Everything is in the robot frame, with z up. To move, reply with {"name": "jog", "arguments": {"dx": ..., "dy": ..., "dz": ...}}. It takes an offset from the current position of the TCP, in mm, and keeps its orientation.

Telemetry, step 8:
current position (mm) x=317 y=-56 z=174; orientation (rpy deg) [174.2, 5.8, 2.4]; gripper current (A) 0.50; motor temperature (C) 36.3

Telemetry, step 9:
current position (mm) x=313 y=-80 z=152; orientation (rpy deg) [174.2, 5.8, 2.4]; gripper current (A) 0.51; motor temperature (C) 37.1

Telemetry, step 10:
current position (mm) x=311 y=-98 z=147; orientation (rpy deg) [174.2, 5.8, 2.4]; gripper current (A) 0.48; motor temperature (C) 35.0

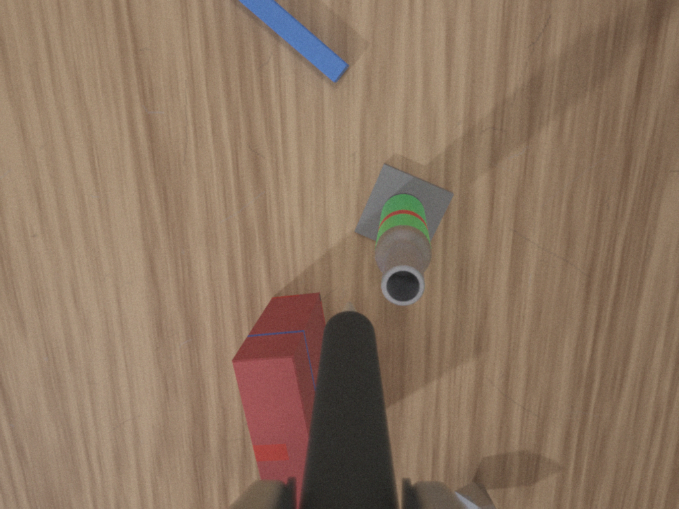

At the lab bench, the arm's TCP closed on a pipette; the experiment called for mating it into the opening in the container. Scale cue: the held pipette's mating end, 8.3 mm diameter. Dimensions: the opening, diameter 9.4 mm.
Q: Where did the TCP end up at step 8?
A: x=317 y=-56 z=174

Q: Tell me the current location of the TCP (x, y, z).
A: x=311 y=-98 z=147

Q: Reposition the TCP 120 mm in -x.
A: {"name": "jog", "arguments": {"dx": -120, "dy": 0, "dz": 0}}
